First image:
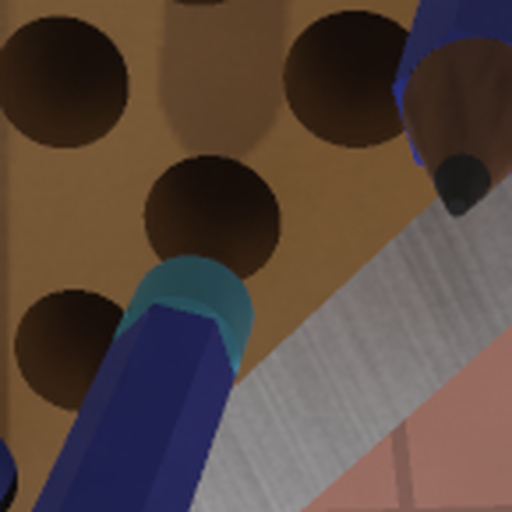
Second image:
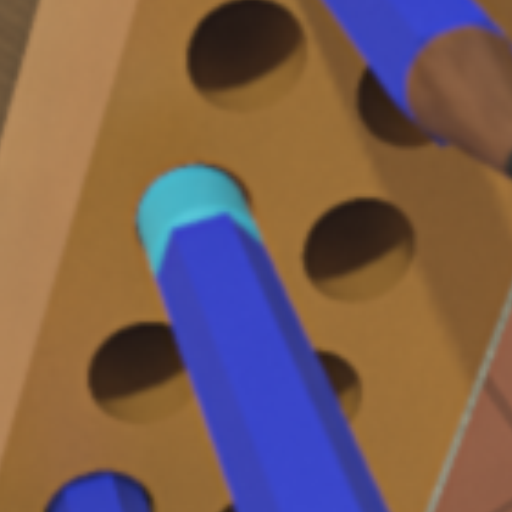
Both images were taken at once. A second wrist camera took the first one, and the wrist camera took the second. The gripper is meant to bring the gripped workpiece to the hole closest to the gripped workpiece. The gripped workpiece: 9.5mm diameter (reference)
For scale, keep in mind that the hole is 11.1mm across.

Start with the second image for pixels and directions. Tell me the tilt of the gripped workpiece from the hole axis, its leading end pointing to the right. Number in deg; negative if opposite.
0.4
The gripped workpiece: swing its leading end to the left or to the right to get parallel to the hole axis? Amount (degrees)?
0.4° left
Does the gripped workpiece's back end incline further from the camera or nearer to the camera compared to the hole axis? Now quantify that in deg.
1.1° nearer
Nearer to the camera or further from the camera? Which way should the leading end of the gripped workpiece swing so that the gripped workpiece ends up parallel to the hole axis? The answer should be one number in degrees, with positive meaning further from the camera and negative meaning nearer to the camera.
-1.1
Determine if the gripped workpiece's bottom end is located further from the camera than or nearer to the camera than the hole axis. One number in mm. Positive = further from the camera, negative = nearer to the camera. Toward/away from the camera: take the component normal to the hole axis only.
-5
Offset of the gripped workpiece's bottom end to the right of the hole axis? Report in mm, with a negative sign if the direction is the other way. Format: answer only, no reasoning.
0
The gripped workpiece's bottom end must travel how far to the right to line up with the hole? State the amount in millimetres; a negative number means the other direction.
0
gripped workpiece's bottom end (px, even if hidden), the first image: (194, 307)
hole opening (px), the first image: (211, 220)
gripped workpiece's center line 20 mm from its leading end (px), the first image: (150, 414)
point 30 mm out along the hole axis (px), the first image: (144, 362)
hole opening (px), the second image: (195, 218)
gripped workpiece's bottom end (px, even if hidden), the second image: (189, 211)
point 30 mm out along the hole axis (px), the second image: (264, 379)
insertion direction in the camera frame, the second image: [-0.24, -0.42, 0.88]
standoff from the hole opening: 7 mm
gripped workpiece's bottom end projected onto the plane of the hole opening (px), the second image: (175, 177)
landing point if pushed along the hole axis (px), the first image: (209, 275)
